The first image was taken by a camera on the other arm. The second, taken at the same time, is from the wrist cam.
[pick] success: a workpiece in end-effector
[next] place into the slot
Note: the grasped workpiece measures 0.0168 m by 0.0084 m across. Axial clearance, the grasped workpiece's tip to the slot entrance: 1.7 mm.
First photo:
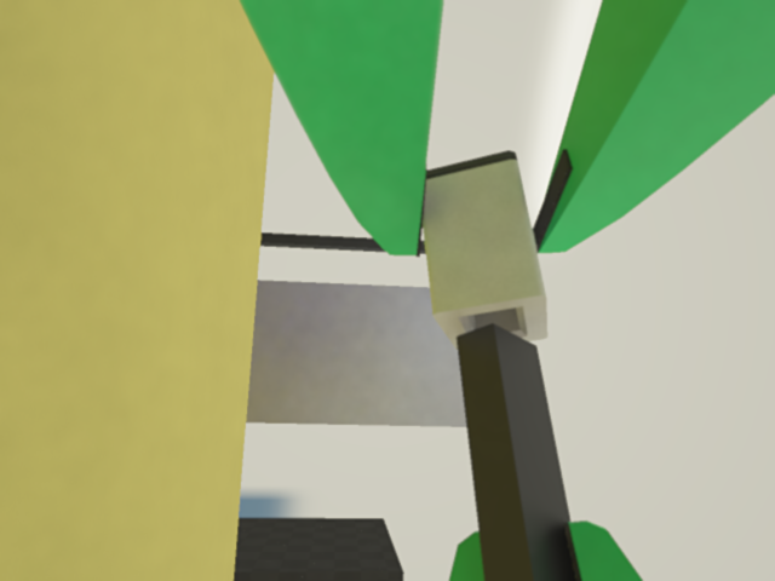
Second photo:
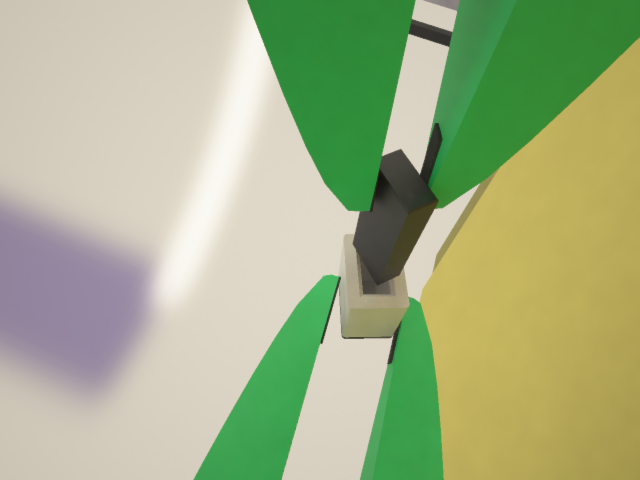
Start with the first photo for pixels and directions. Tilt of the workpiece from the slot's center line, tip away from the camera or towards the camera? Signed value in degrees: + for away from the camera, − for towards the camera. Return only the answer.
5
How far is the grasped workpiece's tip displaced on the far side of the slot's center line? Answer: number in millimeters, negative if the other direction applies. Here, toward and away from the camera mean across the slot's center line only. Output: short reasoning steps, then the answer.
The first photo: tip at (497, 339), slot at (495, 327)
The second photo: tip at (375, 259), slot at (374, 269)
Let g be the gap along the axis, d the offset away from the first photo's camera, and s the offset to the right in the first photo
s ≈ 0.0 mm
In the first photo it looks 2.4 mm out along the axis: 0.96 g + 0.29 d = 2.4
In the second photo it looks 2.9 mm out along the axis: 0.49 g + 0.83 d - 0.25 s = 2.9
Solving: g = 1.8 mm, d = 2.5 mm
=> 2.5
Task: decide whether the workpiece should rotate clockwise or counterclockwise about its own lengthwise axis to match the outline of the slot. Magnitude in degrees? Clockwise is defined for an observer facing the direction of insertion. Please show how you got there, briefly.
Across its tip, its midline runs from (481, 344) to (514, 334)
Matched to the slot, that would run from (478, 342) to (516, 336)
So it's rolled about 25° counterclockwise
=> 25° clockwise
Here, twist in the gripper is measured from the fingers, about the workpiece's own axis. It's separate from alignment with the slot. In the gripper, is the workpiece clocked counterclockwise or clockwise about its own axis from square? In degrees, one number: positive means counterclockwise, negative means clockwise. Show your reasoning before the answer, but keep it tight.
Across its tip, its midline runs from (481, 344) to (514, 334)
Square in the fingers, that would run from (478, 342) to (516, 336)
So it's rolled about 25° counterclockwise
=> 25
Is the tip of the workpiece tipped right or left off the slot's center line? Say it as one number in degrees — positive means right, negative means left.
0
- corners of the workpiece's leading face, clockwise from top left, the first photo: (458, 334), (492, 323), (533, 343), (501, 353)
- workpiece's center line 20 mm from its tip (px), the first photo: (513, 442)
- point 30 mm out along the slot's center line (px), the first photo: (522, 492)
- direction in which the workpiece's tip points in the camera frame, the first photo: [-0.04, -0.89, 0.46]
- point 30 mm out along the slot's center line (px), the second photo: (390, 217)
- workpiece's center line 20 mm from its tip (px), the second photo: (385, 231)
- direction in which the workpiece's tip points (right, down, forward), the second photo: [-0.03, 0.45, 0.89]
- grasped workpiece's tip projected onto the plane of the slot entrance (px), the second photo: (374, 262)
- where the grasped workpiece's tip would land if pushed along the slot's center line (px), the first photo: (496, 331)
